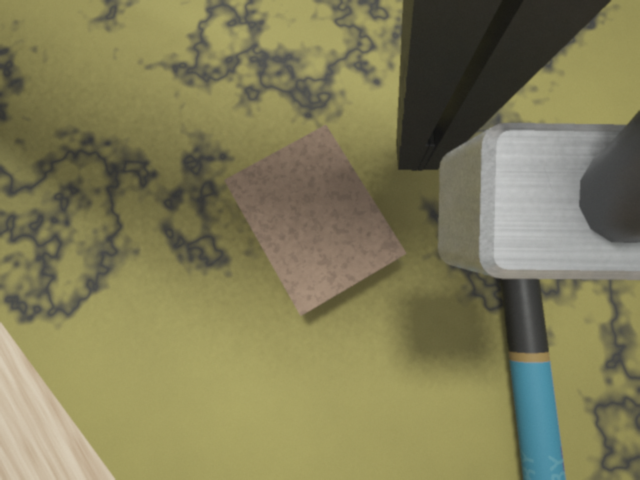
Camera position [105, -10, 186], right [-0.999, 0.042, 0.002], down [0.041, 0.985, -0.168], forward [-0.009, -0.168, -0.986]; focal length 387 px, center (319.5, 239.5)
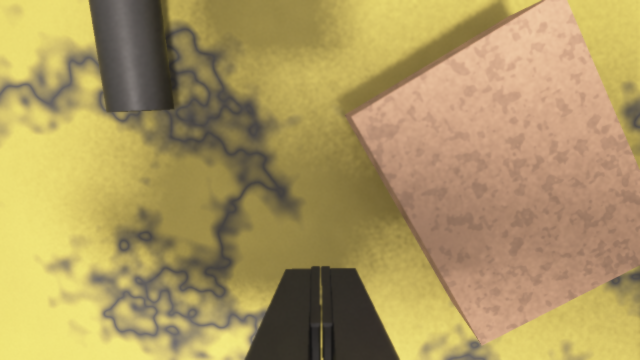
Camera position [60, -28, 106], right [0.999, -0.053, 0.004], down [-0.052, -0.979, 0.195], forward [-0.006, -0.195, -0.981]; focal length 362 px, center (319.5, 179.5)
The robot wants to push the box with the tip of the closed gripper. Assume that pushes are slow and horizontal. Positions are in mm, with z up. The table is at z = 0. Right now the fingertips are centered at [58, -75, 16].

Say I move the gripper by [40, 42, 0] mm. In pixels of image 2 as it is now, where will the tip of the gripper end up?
[475, 119]

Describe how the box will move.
It slides, and turns clockwise by about 40° (seen from above).

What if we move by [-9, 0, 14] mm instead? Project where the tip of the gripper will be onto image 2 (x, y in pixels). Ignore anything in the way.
[280, 316]

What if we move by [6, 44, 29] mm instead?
[347, 121]
